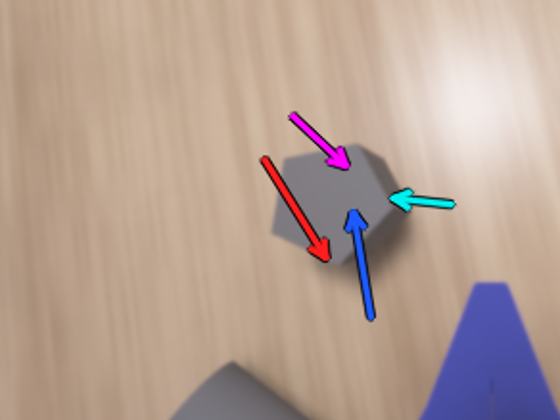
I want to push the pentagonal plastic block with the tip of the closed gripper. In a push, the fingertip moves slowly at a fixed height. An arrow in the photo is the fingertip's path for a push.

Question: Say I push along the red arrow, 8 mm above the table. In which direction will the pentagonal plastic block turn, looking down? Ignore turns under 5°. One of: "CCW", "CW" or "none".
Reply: CCW

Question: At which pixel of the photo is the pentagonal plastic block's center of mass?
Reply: [347, 203]

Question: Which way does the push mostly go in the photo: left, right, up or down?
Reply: down

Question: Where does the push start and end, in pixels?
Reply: From [264, 159] to [325, 257]
